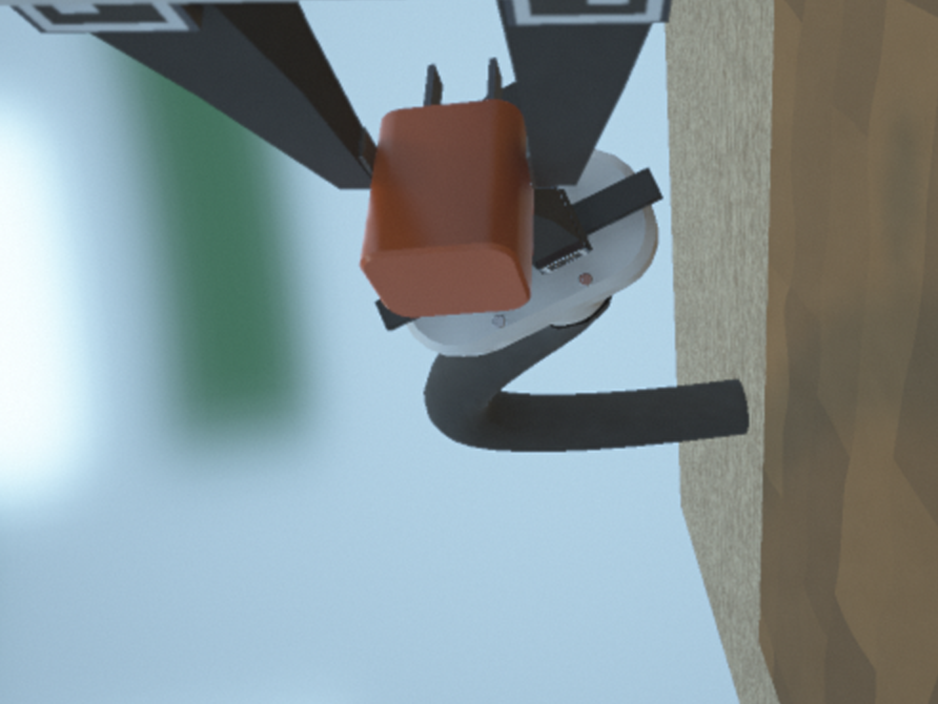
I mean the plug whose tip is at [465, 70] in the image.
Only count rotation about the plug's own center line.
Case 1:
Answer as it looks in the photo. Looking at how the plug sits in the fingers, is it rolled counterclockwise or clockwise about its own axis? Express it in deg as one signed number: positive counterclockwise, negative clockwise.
7
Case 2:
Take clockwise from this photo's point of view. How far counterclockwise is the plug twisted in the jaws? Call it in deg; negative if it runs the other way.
7
